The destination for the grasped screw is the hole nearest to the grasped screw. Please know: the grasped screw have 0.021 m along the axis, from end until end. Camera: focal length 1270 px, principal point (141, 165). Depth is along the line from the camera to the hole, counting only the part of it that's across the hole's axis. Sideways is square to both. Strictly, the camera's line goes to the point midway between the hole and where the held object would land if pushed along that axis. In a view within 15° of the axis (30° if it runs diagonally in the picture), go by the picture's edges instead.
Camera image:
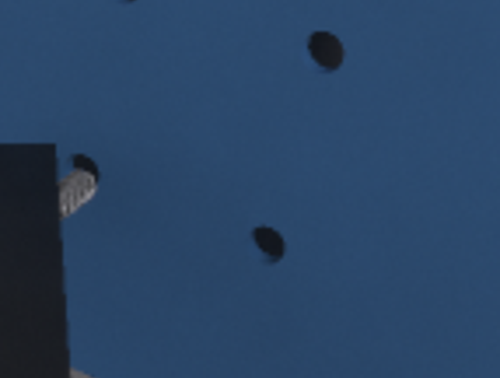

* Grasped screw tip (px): (82, 184)
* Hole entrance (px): (81, 172)
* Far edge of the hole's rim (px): (68, 182)
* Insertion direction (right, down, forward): [0.39, -0.31, 0.87]
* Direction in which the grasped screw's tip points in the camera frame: [0.39, -0.30, 0.87]
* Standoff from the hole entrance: 1.2 mm
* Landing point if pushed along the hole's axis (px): (86, 181)
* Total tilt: 0 deg
